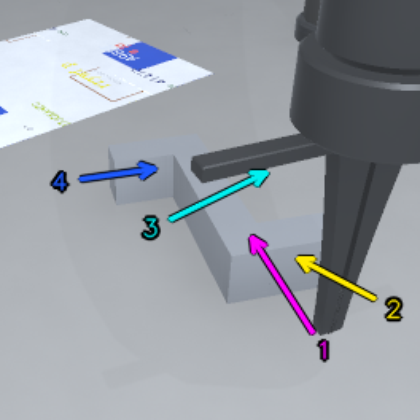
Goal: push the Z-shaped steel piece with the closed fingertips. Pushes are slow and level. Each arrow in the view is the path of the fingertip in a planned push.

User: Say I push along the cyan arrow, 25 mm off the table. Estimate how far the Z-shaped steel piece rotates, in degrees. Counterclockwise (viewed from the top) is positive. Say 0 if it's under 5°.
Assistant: 36
